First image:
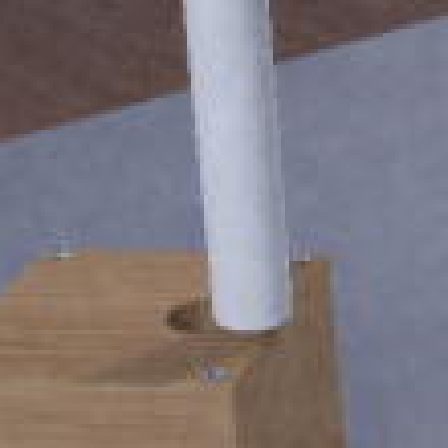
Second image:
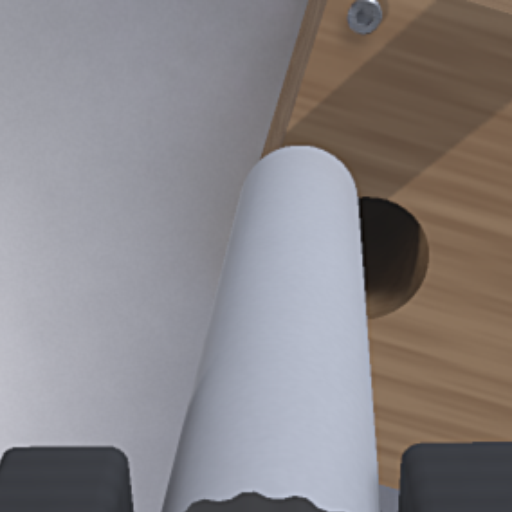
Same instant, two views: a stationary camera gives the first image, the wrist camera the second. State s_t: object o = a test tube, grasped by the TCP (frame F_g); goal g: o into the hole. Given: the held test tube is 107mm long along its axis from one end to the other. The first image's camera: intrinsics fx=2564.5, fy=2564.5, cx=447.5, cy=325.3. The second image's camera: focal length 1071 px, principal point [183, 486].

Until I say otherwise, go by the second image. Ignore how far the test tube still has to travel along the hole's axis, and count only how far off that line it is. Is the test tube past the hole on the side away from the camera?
No
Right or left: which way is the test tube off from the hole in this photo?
It's off to the left.
